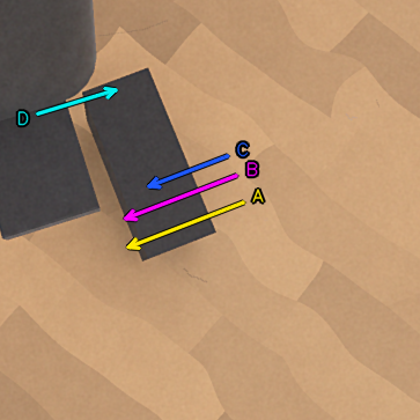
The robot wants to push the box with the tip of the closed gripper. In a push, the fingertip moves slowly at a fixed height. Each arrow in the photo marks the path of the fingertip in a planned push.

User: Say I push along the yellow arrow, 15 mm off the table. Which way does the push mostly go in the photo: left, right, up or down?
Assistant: left

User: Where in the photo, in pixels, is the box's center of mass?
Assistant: (145, 170)

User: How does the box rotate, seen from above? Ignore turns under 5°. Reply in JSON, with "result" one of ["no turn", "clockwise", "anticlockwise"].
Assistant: {"result": "clockwise"}
